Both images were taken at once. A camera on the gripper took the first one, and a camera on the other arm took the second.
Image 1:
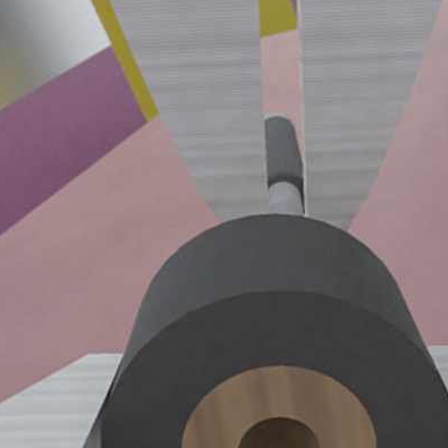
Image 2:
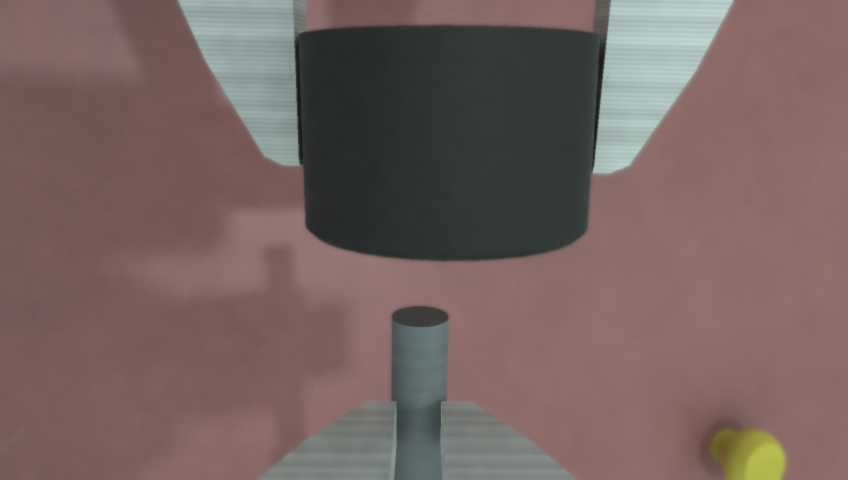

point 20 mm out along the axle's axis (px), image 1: [300, 375]
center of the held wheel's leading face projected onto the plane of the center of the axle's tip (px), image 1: [272, 302]
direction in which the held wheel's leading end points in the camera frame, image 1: [-0.03, -0.27, 0.96]
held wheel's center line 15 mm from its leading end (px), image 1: [277, 411]
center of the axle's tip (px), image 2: [420, 316]
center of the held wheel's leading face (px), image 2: [445, 226]
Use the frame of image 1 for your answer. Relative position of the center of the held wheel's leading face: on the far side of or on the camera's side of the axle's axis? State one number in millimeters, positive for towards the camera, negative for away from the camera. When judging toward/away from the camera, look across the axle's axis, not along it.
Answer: 0.3
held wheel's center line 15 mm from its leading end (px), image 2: [447, 99]
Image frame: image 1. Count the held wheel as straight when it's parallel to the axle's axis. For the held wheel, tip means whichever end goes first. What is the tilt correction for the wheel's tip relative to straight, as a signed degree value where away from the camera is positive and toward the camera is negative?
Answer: +2°
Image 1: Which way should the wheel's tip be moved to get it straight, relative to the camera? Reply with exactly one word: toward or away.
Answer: away
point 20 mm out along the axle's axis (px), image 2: [422, 157]
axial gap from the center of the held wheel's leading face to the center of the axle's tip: 11.6 mm
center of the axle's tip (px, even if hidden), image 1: [293, 302]
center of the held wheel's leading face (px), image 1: [273, 340]
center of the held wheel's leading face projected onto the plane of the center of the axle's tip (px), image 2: [443, 317]
